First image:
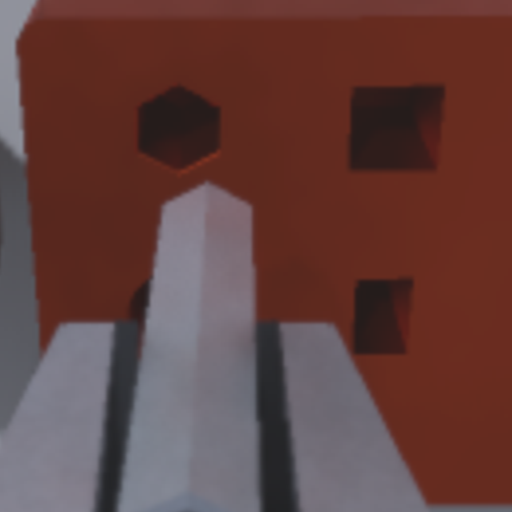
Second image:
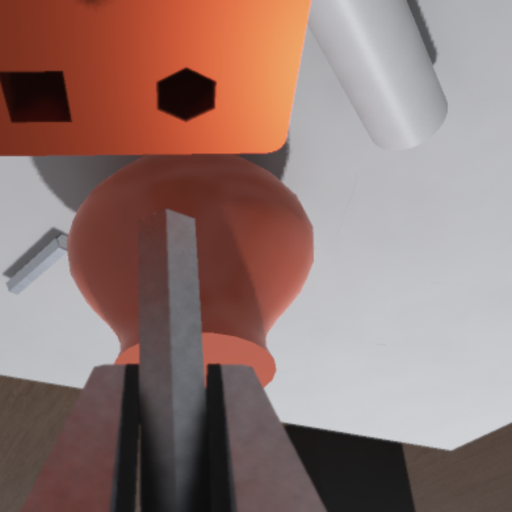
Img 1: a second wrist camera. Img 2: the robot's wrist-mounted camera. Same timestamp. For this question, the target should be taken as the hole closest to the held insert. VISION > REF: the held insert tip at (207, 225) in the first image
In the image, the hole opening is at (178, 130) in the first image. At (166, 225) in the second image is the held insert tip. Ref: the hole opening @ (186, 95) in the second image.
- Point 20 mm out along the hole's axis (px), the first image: (173, 197)
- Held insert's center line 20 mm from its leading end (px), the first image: (202, 321)
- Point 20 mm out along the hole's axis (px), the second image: (188, 178)
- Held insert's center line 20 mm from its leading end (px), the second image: (170, 337)
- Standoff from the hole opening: 29 mm
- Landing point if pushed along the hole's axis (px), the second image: (165, 100)
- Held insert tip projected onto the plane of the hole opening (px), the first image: (208, 122)
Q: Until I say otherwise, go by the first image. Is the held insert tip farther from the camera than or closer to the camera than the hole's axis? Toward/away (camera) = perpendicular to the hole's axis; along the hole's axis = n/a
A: Closer
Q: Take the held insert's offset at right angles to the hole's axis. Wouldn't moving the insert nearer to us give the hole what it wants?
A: No
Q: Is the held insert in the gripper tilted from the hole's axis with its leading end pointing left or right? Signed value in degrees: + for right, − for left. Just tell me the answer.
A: 1.4
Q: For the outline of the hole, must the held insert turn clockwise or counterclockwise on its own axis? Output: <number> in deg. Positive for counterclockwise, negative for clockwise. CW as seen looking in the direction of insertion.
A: 0.5
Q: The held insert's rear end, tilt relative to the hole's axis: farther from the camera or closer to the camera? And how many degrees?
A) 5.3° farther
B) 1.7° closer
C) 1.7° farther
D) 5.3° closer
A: B
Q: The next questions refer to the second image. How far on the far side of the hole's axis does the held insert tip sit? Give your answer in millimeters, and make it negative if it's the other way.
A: 1
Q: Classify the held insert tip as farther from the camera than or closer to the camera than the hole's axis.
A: Farther
